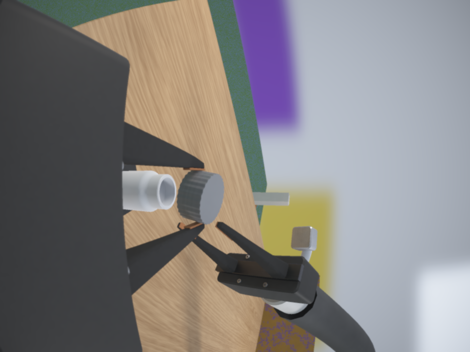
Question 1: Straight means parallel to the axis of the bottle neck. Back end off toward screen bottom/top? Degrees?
Toward screen bottom, 10°
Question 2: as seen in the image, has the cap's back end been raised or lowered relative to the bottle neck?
it's been lowered.
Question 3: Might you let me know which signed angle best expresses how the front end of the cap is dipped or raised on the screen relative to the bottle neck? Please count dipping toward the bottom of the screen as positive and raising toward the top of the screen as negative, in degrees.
-10°
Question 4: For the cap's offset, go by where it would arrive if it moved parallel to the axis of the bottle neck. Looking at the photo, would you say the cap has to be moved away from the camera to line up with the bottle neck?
Yes
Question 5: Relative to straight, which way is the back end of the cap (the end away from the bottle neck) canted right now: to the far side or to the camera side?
Camera side
